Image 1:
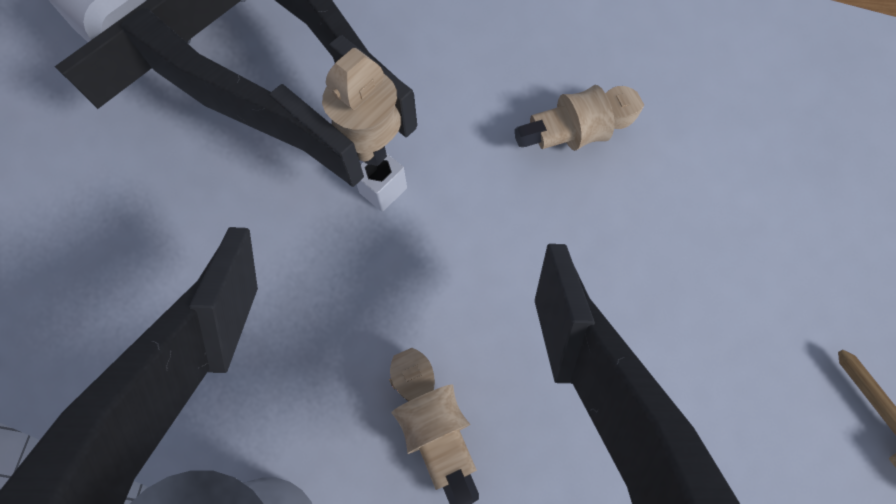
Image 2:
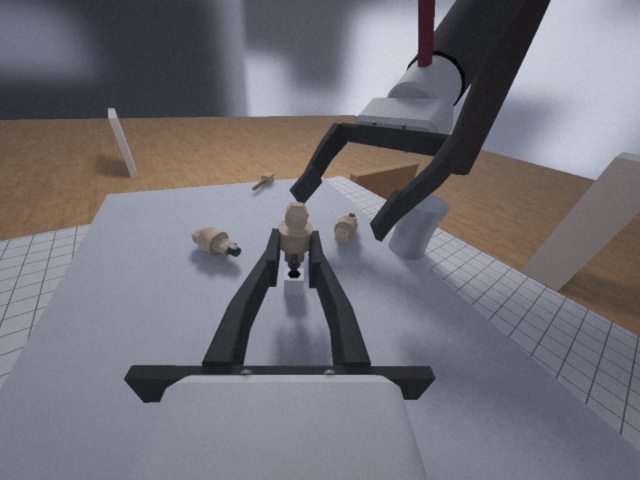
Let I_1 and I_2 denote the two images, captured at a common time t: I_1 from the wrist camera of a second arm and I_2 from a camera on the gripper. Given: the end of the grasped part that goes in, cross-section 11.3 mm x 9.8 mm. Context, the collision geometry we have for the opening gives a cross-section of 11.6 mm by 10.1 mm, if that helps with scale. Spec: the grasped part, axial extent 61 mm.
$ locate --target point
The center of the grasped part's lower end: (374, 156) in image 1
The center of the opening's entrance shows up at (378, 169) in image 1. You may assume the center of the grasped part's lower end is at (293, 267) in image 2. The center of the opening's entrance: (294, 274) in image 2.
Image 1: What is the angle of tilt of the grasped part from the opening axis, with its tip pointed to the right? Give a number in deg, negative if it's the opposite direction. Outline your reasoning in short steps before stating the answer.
Tip at (374, 156)
50 mm back along its center line: (355, 81)
If it were straight, that would be at (355, 81)
The difference has a component of 0.1 px to the right
At about 2.95 px/mm, that's 0.1 / 2.95 = 0.0 mm
Its back end leans asin(0.0 / 50) = 0° that way
Answer: 0
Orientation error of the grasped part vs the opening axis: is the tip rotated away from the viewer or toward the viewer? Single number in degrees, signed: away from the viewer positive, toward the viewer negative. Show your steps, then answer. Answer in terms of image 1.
Tip at (374, 156)
50 mm back along its center line: (355, 81)
If it were straight, that would be at (355, 81)
The difference has a component of 0.1 px away from the viewer
At about 2.43 px/mm, that's 0.1 / 2.43 = 0.0 mm
Its back end leans asin(0.0 / 50) = 0° that way
Answer: 0
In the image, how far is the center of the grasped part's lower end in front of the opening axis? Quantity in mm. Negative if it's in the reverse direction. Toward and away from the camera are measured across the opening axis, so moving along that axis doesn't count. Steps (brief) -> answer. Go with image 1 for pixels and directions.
Image 1: tip at (374, 156), opening at (378, 169)
Image 2: tip at (293, 267), opening at (294, 274)
Let g be the gap along the axis, d the offset away from image 1's camera, and s the offset to the right in image 1
s ≈ 0.0 mm
In image 1 it looks 5.8 mm out along the axis: 0.49 g + 0.87 d = 5.8
In image 2 it looks 6.1 mm out along the axis: 0.71 g - 0.6 d + 0.38 s = 6.1
Solving: g = 9.6 mm, d = 1.2 mm
Answer: -1.2
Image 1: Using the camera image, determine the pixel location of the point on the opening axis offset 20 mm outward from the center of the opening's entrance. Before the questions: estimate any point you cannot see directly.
(372, 145)
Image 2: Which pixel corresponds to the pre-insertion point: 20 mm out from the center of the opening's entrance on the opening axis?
(295, 257)
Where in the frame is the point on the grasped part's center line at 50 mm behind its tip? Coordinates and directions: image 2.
(296, 217)
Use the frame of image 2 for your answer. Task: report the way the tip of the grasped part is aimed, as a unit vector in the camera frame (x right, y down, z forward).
[-0.09, 0.81, 0.58]
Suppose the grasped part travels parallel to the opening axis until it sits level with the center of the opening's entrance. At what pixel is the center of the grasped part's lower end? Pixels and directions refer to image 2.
(293, 275)
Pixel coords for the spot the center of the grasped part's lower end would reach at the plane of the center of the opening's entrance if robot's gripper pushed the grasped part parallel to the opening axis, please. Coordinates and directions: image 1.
(377, 167)
